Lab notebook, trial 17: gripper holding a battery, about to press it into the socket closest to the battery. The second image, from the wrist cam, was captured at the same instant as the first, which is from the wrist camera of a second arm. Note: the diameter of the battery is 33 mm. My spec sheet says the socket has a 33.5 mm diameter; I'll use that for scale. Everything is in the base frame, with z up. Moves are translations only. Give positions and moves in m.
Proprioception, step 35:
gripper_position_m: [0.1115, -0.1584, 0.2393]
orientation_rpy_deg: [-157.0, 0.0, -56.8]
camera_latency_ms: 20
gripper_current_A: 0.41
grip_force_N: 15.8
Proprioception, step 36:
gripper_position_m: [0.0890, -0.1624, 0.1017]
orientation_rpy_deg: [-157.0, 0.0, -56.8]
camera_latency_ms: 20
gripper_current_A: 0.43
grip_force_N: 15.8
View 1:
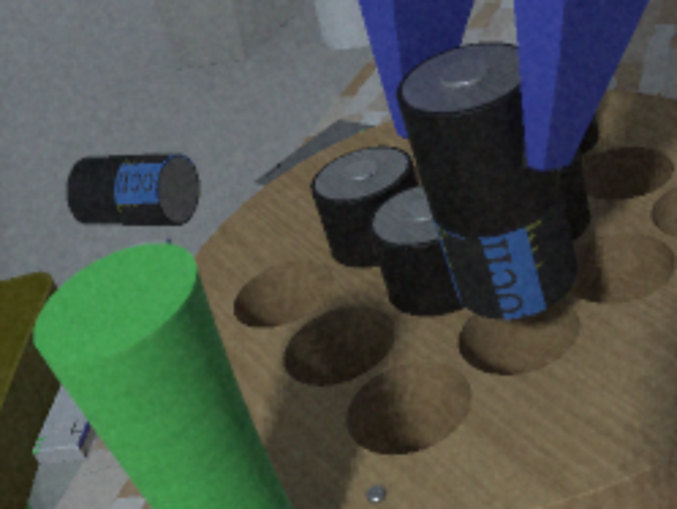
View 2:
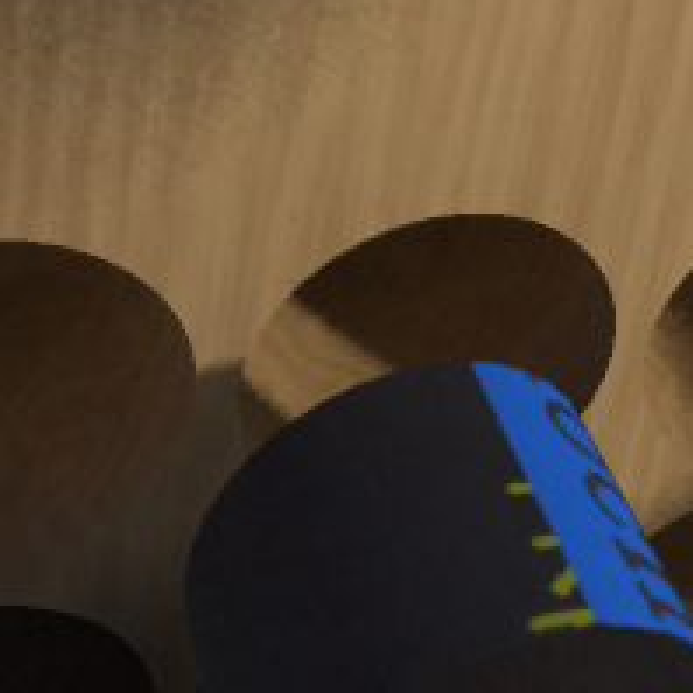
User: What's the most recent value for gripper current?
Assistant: 0.43 A
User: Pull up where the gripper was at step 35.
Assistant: [0.1115, -0.1584, 0.2393]
